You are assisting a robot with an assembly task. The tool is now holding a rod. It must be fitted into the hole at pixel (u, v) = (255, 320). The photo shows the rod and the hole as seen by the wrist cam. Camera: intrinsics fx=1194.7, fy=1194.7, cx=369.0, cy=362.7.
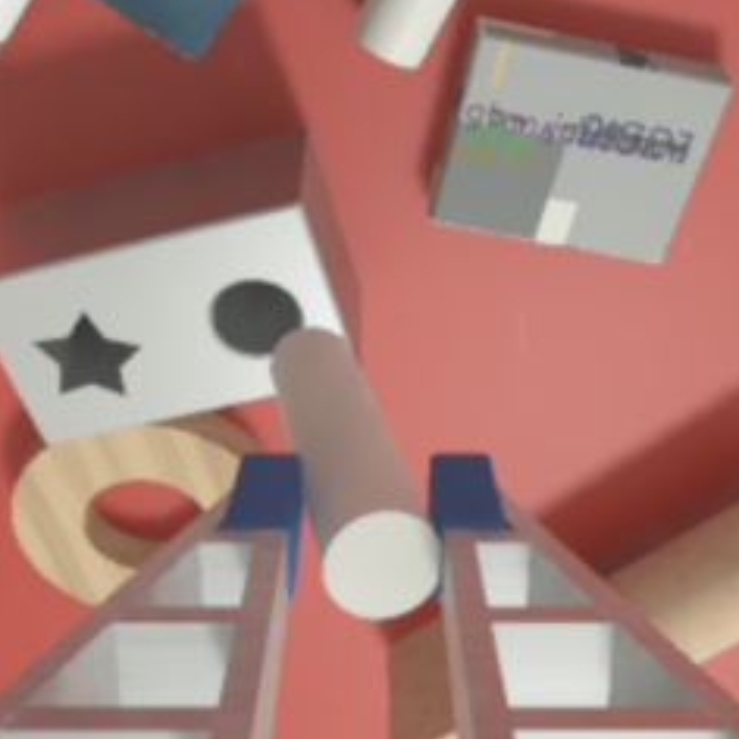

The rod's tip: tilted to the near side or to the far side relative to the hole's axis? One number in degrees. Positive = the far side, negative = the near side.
16
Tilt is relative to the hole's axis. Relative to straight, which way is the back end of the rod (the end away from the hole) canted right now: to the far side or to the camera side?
Camera side
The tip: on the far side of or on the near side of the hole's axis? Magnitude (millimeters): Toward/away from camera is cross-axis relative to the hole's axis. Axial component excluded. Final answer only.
near side, 10.3 mm
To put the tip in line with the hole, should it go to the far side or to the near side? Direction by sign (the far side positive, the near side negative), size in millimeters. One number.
10.3
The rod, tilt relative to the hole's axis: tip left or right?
left
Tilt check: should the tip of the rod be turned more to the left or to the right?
right
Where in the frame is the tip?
(312, 366)
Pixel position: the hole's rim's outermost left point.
(210, 315)
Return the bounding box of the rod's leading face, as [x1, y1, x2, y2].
[269, 326, 353, 405]
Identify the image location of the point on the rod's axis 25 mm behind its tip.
(337, 438)
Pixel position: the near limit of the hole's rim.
(259, 282)
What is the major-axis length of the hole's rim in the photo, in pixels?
91 px
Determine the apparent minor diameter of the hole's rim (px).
74 px
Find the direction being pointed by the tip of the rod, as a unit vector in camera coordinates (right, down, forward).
[-0.17, -0.36, 0.92]
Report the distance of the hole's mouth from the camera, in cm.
19.8 cm
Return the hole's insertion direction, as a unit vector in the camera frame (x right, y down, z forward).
[0.00, -0.59, 0.81]
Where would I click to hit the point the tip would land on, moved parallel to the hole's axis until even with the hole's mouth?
(318, 273)
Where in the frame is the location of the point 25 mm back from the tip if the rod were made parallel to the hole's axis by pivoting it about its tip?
(304, 483)
